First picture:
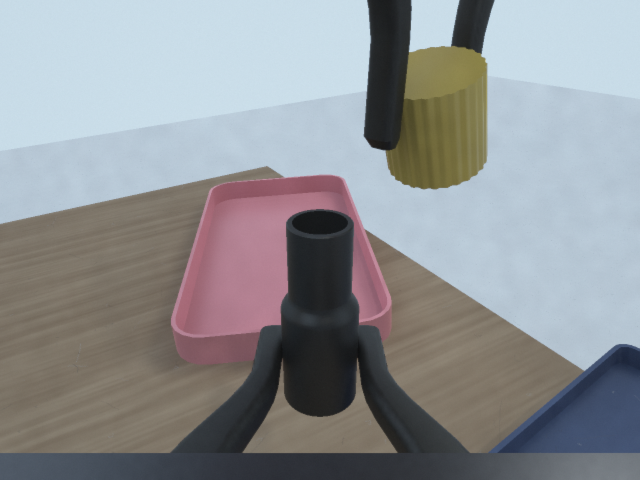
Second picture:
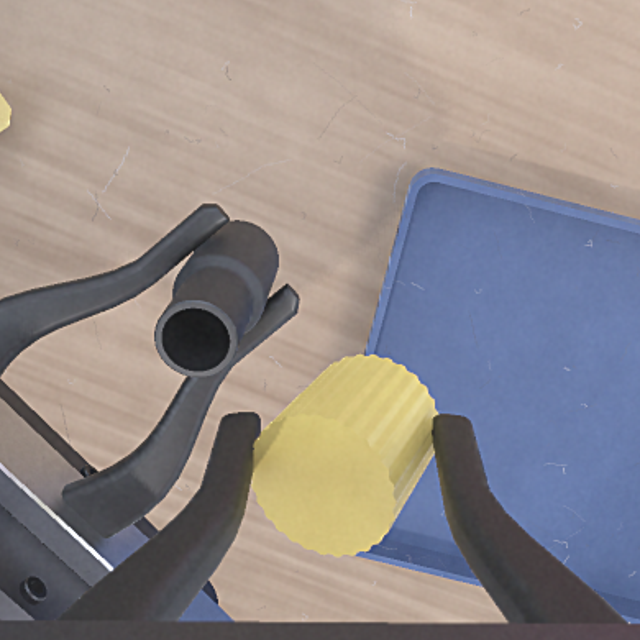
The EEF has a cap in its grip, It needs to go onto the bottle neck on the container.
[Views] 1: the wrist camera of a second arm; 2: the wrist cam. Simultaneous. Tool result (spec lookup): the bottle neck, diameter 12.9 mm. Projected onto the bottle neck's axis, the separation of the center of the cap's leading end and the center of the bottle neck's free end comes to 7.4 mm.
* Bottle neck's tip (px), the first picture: [319, 222]
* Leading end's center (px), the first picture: [436, 158]
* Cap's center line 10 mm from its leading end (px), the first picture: [432, 116]
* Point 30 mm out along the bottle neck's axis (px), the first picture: [319, 52]
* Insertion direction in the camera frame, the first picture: [0.00, 0.89, 0.45]
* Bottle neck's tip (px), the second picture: [195, 340]
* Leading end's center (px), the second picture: [374, 418]
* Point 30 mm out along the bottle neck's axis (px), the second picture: [142, 439]
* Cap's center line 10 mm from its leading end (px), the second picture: [348, 450]
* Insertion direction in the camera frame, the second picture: [0.02, -0.32, 0.95]
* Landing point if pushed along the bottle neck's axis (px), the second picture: [374, 395]
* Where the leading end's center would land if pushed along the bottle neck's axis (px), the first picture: [432, 192]

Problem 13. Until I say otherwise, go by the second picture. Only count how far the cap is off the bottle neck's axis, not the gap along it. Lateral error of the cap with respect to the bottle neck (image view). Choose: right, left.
Right

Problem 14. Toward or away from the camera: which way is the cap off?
Away from the camera

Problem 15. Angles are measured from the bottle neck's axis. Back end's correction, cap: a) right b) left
a

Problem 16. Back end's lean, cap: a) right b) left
b

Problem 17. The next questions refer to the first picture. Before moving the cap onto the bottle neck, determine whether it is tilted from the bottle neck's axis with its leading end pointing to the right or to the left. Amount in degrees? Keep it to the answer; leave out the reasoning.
11° right

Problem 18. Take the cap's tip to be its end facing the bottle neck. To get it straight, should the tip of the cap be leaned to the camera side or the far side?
Lean it 17° to the camera side.

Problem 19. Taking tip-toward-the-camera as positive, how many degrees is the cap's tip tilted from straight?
-17 degrees
